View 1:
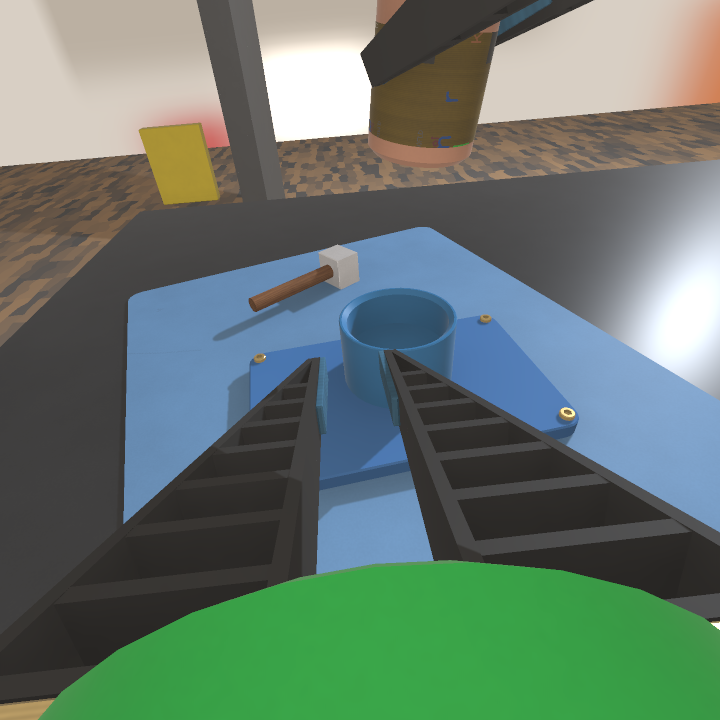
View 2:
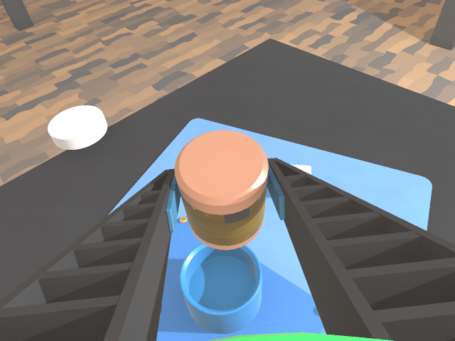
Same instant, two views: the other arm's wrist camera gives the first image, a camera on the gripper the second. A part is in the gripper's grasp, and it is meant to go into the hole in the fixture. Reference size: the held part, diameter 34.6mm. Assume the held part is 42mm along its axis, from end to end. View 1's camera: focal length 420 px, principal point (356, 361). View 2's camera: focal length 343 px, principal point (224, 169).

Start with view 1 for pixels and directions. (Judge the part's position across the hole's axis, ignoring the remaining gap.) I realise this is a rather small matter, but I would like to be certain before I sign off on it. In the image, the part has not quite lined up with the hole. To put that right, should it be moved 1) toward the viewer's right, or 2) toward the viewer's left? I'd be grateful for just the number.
2
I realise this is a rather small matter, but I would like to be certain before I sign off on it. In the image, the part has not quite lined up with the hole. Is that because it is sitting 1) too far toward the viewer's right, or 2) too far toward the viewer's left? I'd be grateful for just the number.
1
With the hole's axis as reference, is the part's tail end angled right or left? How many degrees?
Right, 7.3°
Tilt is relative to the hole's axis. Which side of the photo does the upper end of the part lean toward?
The right.
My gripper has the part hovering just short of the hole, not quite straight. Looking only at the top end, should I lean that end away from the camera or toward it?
Away from the camera.
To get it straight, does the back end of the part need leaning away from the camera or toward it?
Away from the camera
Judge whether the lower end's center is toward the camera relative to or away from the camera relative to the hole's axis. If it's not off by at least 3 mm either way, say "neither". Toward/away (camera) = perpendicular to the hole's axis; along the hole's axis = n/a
Away
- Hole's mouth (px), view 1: (397, 315)
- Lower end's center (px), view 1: (418, 152)
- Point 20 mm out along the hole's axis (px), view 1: (396, 272)
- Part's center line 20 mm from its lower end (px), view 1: (428, 82)
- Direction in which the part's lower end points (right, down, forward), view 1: [-0.05, 0.73, 0.68]
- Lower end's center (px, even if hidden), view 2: (226, 216)
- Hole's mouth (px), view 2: (220, 272)
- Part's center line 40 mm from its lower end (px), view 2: (221, 165)
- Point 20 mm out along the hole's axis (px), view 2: (217, 256)
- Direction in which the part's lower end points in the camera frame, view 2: [0.05, 0.58, 0.81]
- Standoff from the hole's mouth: 62.3 mm
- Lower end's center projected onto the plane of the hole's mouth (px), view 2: (233, 278)
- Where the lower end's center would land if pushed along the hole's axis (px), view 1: (415, 310)
